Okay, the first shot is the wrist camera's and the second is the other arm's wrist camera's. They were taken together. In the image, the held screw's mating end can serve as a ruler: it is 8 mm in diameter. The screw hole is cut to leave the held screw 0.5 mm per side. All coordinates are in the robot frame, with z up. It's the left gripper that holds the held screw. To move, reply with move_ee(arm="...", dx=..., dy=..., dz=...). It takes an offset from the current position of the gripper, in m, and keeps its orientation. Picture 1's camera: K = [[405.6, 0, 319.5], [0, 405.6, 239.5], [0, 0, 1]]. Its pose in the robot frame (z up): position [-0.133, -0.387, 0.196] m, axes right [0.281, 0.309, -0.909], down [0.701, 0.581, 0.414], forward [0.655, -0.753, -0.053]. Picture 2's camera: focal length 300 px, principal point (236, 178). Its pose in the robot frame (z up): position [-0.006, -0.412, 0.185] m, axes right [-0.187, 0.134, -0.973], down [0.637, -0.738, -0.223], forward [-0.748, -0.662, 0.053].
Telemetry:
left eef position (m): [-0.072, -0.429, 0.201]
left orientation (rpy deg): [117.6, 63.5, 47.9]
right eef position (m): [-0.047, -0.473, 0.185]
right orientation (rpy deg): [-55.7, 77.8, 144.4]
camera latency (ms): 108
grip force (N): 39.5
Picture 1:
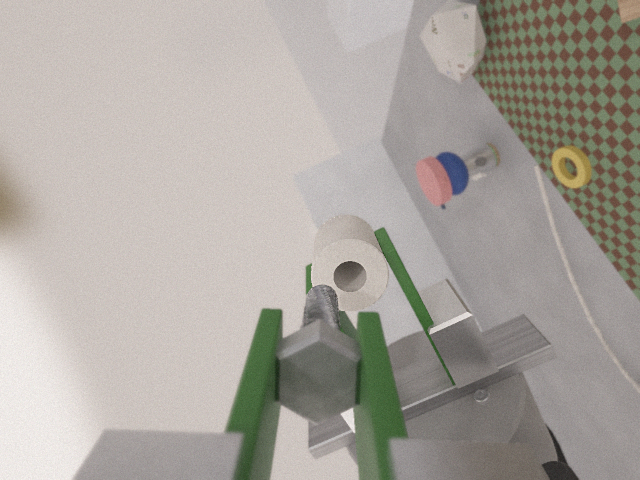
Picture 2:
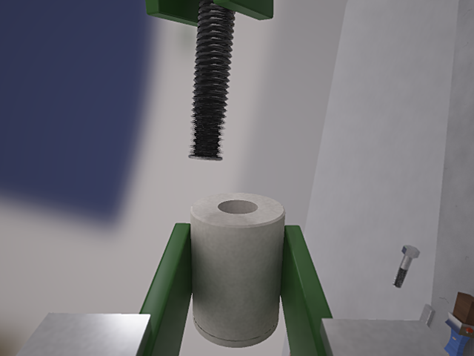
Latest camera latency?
108 ms

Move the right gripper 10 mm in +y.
move_ee(arm="right", dx=0.000, dy=0.010, dz=0.000)

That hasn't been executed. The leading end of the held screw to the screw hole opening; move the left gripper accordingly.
move_ee(arm="left", dx=0.005, dy=-0.007, dz=-0.009)
